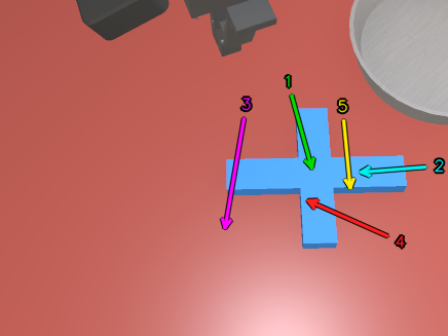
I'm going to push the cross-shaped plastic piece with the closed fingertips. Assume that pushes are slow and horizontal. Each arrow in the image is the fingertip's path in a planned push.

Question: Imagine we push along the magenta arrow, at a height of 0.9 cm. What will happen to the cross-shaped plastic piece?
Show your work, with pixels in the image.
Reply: The push goes from (243, 118) to (225, 227).
In the image, it goes mostly down.
The center of mass is at (315, 175).
The push's line passes left of the center of mass.
Pushing down, left of the center of mass, turns it counterclockwise.
Answer: It slides, and turns counterclockwise by about 40° (seen from above).
